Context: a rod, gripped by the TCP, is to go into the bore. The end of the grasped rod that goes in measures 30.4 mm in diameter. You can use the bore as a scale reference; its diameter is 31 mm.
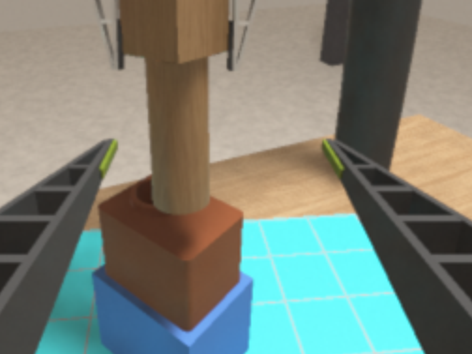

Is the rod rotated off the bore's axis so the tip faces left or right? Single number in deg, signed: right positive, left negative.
1

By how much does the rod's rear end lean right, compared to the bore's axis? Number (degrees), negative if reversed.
-1

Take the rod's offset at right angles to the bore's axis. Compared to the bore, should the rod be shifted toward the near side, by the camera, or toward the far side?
Toward the far side, 45.2 mm.

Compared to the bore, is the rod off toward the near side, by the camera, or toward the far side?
Toward the near side, 45.2 mm.

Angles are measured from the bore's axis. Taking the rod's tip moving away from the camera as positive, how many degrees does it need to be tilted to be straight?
5°
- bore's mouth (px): (159, 190)
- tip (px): (181, 199)
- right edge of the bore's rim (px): (183, 189)
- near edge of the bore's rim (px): (159, 205)
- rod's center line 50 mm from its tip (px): (178, 111)
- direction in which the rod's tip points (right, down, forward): [0.01, 0.94, 0.34]
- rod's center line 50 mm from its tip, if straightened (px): (179, 114)
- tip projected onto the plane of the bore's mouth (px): (182, 235)
